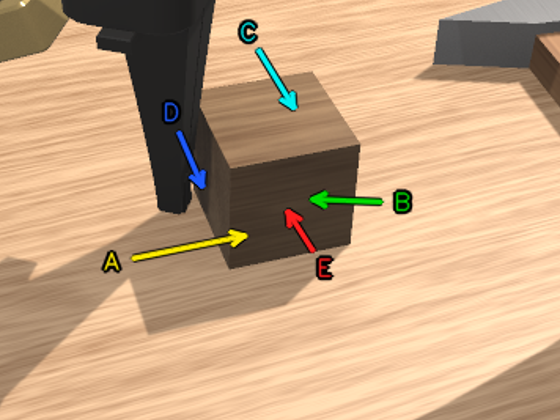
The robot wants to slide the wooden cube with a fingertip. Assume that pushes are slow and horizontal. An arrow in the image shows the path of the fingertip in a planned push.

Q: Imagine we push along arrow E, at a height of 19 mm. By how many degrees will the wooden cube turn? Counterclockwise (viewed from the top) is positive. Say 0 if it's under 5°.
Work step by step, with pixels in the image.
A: The push goes from (312, 250) to (288, 211).
In the image, it goes mostly up.
The center of mass is at (271, 168). Projected to the push's height, it's at (270, 184).
The push's line passes through the center of mass.
Pushing up, through the center of mass, slides it with almost no turn.
Answer: 0
